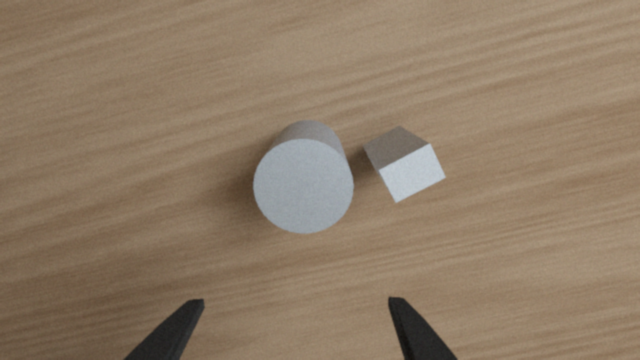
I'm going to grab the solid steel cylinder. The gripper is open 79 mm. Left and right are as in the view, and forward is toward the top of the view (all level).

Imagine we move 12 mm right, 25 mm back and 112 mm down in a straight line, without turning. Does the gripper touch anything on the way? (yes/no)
no
